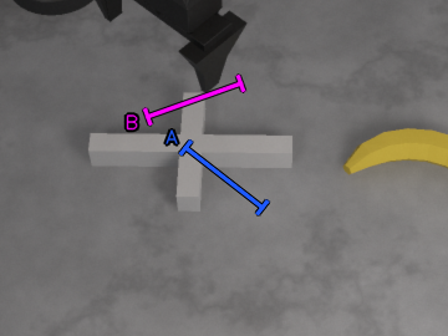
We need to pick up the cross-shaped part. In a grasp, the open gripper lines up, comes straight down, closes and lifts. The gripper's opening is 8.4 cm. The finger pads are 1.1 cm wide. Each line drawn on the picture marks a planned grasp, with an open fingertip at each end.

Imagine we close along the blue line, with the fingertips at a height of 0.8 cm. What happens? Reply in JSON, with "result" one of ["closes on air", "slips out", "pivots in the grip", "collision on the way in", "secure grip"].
{"result": "collision on the way in"}
